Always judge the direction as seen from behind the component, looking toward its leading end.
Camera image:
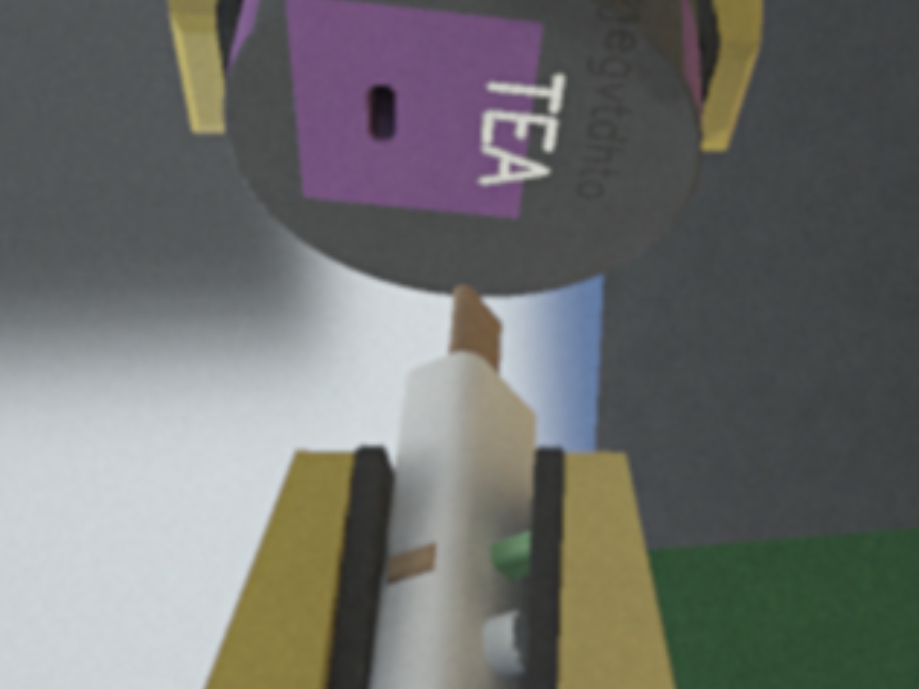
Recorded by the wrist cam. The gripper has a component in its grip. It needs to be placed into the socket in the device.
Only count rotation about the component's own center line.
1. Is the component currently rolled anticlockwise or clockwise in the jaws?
Anticlockwise
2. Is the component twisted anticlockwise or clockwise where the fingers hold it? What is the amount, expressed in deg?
29° anticlockwise
